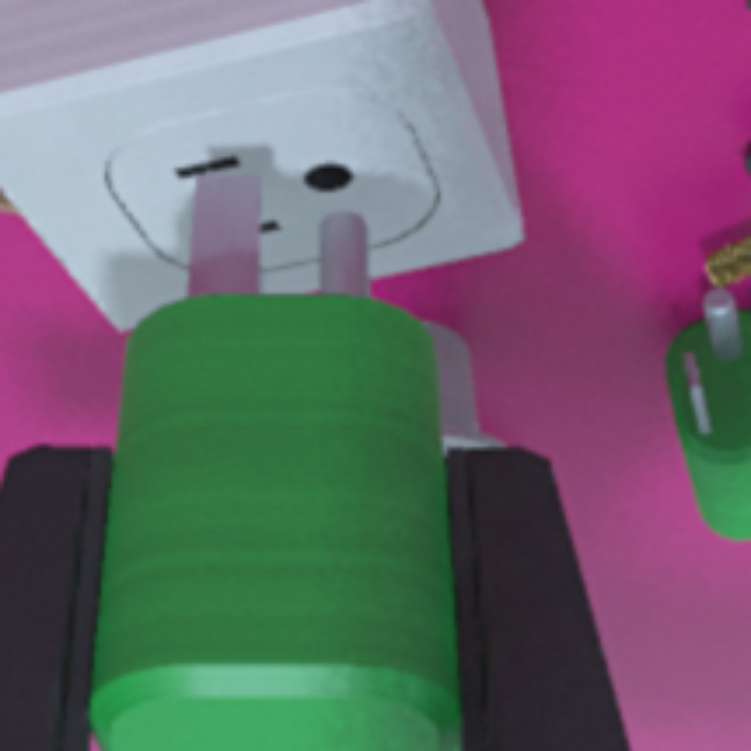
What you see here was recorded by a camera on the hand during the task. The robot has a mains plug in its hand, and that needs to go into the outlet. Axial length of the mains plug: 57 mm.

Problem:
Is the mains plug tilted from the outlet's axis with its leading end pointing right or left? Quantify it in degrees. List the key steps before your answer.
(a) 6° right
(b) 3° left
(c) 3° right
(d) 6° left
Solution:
Leading end at (283, 224)
50 mm back along its center line: (276, 673)
If it were straight, that would be at (312, 716)
The difference has a component of 33.4 px left
At about 12.47 px/mm, that's 33.4 / 12.47 = 2.7 mm
Its tail end leans asin(2.7 / 50) = 3° that way, so its leading end points right
=> c
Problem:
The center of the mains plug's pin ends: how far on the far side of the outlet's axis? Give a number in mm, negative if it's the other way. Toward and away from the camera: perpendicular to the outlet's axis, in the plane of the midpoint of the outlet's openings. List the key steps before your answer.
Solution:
Leading end at (283, 224), outlet at (274, 189)
Gap along the axis ≈ 8.2 mm
Pushed straight in, it lands at (279, 157)
Its miss has a component of 32.2 px towards the camera
Scale that way ≈ 5.63 px/mm
Offset = 32.2 / 5.63 = 5.7 mm
=> -5.7
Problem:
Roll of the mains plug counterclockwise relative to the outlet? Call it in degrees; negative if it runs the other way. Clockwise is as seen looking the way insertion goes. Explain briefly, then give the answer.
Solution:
Across its leading end, its midline runs from (200, 223) to (366, 224)
Matched to the outlet, that would run from (205, 241) to (363, 206)
So it's rolled about 18° clockwise
=> -18
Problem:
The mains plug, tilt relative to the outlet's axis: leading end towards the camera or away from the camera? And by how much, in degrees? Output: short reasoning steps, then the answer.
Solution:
If it were straight, the mains plug would be seen about 56° from end-on
It's seen about 45° from end-on
Its tail end leans 56 - 45 = 11° towards the camera, so its leading end points away from the camera
=> away, 11°
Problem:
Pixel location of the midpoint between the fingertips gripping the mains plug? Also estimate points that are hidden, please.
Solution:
(278, 460)
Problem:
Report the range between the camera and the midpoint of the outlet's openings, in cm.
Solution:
17.1 cm
